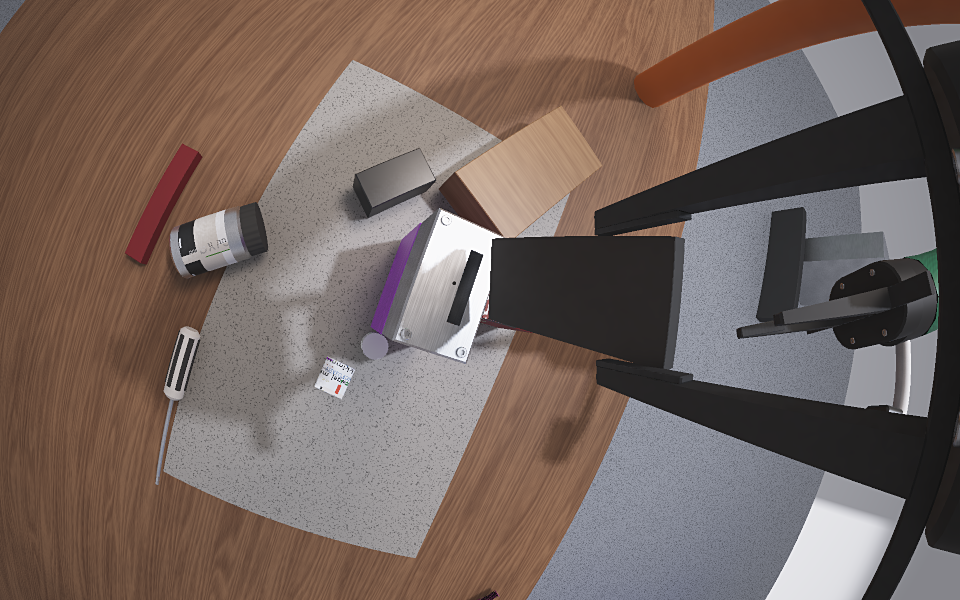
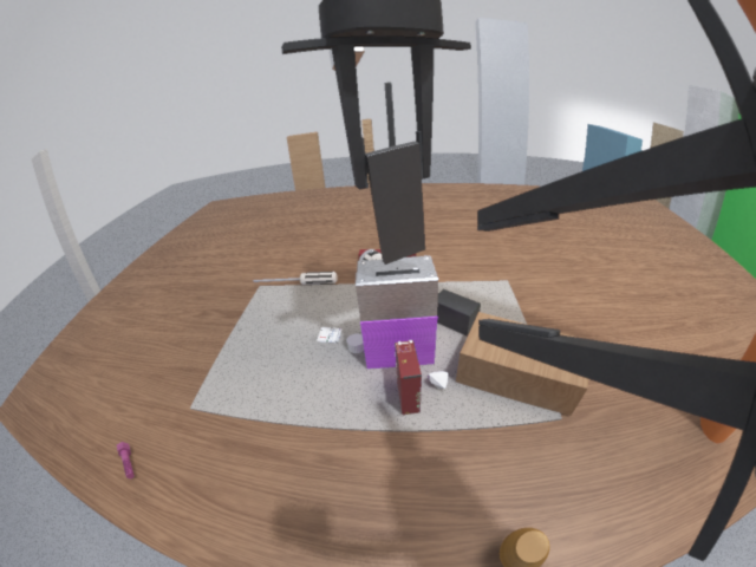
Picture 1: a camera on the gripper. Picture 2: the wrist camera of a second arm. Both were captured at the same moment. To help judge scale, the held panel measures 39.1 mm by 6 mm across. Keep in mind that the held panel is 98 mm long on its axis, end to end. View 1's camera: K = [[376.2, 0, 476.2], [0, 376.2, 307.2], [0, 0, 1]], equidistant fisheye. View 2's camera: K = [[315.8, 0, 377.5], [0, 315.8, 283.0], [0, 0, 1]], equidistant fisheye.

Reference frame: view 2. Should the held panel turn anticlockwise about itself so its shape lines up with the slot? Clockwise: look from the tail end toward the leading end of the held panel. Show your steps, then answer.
Across its leading end, its midline runs from (383, 263) to (424, 248)
Matched to the slot, that would run from (381, 258) to (426, 252)
So it's rolled about 20° anticlockwise
Answer: no

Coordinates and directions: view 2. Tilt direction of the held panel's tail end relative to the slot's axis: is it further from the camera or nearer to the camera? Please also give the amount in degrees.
11° nearer

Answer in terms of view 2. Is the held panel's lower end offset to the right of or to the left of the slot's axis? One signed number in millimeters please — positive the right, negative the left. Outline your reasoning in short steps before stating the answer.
Leading end at (404, 255), slot at (397, 272)
Gap along the axis ≈ 20.5 mm
Pushed straight in, it lands at (405, 275)
Its miss has a component of 7.0 px to the right
Scale that way ≈ 1.1 px/mm
Offset = 7.0 / 1.1 = 6.4 mm
Answer: 6.4

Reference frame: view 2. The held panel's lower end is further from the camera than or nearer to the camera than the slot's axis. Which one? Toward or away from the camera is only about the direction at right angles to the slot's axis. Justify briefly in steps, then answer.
View 2: leading end at (404, 255), slot at (397, 272)
View 1: leading end at (494, 279), slot at (465, 287)
Let g be the gap along the axis, d the offset away from view 2's camera, and s the offset to the right in view 2
s ≈ 6.4 mm
In view 2 it looks 14.3 mm out along the axis: 0.85 g + 0.53 d - 0.01 s = 14.3
In view 1 it looks 14.7 mm out along the axis: 0.34 g - 0.82 d + 0.46 s = 14.7
Solving: g = 20.5 mm, d = -5.8 mm
Answer: nearer
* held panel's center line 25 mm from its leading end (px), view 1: (526, 283)
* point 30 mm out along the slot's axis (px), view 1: (487, 285)
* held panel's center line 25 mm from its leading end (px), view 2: (401, 232)
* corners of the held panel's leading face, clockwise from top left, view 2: (382, 261), (422, 246), (425, 250), (385, 265)
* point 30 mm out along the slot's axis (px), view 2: (396, 243)
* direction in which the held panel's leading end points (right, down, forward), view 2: [0.13, 0.71, 0.69]
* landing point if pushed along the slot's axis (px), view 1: (479, 281)

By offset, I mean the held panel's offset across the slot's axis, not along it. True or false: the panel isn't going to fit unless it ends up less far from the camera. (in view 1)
True

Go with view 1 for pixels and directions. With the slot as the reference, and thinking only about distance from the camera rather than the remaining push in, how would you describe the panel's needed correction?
Closer to the camera
